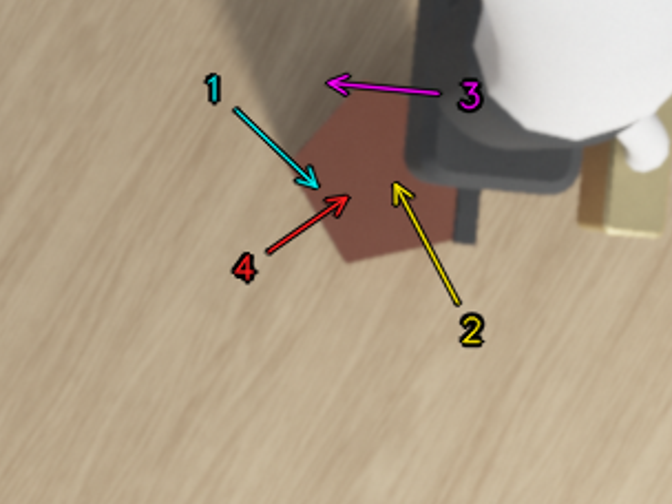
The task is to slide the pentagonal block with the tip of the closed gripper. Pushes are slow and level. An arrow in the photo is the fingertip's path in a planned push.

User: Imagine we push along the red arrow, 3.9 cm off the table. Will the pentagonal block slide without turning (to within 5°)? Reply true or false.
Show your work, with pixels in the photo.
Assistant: The push goes from [268, 251] to [346, 197].
In the photo, it goes mostly right.
The center of mass is at [380, 174].
The push's line passes through the center of mass.
Pushing right, through the center of mass, slides it with almost no turn.
Answer: true
